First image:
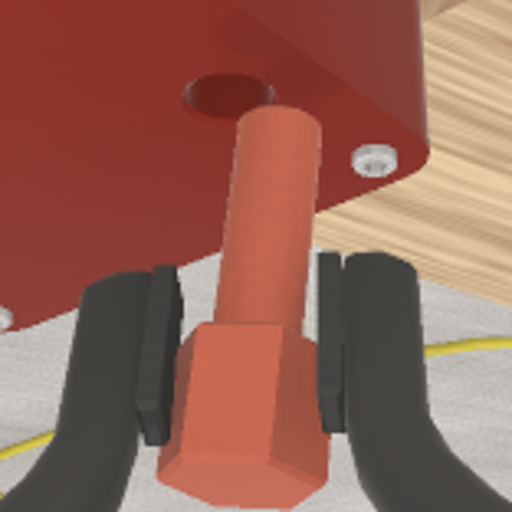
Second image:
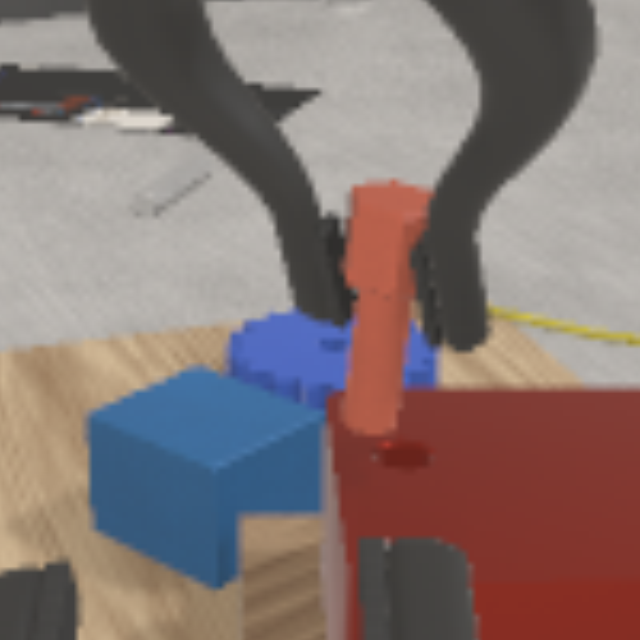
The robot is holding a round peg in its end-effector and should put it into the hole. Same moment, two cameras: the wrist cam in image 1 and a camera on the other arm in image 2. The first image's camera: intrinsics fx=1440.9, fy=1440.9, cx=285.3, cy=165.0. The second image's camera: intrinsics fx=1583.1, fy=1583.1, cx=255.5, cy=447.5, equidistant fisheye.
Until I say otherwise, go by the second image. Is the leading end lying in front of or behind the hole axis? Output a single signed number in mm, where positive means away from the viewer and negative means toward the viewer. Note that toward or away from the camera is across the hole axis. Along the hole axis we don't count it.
0.7
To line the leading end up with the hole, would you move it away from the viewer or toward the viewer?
Toward
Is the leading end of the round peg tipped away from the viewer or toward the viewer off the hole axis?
Away
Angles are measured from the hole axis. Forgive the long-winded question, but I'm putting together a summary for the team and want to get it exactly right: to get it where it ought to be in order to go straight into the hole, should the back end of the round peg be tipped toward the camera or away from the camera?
Away
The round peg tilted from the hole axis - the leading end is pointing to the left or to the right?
Left
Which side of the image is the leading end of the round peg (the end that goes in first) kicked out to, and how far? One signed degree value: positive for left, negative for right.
5.0°
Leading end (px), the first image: (280, 126)
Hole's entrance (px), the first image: (229, 100)
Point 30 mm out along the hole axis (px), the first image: (223, 407)
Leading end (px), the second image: (368, 423)
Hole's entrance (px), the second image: (404, 454)
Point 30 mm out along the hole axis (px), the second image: (414, 249)
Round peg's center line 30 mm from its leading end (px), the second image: (396, 220)
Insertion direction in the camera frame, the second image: [0.00, 0.89, 0.45]
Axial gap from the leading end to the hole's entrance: 4.2 mm
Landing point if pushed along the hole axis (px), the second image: (367, 450)
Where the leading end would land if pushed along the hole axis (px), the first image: (280, 87)
